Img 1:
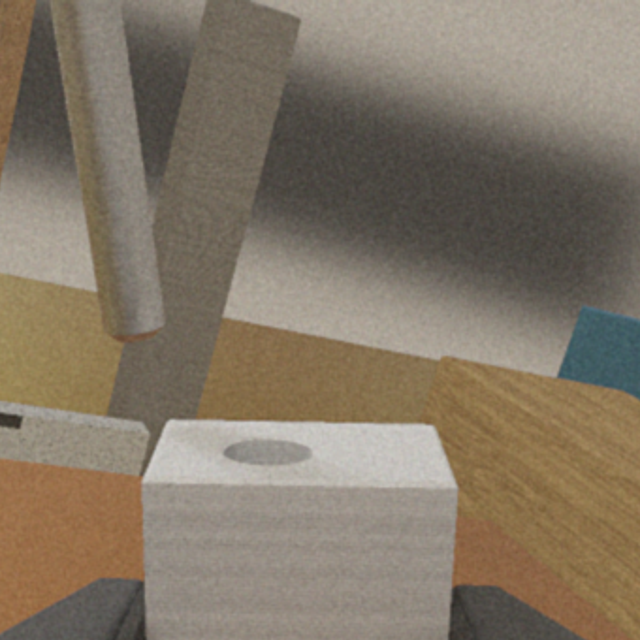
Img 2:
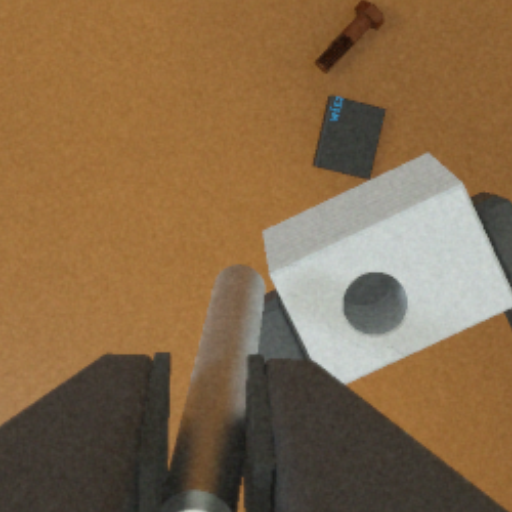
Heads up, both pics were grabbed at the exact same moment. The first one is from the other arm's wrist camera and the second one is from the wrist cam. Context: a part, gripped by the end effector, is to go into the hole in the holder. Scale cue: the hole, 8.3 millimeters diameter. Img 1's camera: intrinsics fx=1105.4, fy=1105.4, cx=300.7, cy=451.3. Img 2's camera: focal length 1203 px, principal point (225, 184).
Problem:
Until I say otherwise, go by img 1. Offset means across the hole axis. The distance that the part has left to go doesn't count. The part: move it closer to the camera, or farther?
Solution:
Closer
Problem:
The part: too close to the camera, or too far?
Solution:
Too far
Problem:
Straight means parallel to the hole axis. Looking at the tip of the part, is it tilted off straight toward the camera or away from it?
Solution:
Away
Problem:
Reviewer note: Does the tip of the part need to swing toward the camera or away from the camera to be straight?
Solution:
The tip needs to swing 2° toward the camera.
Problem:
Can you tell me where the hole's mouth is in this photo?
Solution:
(268, 450)
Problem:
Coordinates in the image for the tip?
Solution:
(135, 336)
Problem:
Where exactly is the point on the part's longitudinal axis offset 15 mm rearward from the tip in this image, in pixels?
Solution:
(112, 182)
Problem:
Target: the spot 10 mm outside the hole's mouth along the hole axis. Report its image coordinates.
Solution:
(269, 342)
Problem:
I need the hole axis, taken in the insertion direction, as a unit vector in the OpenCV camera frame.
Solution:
[-0.02, 0.95, 0.31]
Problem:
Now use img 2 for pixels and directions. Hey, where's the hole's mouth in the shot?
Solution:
(375, 304)
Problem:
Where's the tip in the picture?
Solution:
(239, 285)
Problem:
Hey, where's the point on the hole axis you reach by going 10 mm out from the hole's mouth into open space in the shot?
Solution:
(386, 327)
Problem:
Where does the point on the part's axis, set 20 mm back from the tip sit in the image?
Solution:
(227, 352)
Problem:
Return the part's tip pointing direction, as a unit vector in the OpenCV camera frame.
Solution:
[0.08, -0.26, 0.96]
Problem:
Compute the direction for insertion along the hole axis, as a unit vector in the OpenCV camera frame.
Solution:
[0.00, -0.18, 0.98]
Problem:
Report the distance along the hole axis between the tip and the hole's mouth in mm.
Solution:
7.7 mm
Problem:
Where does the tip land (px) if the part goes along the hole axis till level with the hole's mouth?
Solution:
(238, 269)
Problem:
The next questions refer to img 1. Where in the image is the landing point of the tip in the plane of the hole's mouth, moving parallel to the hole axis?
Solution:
(138, 411)
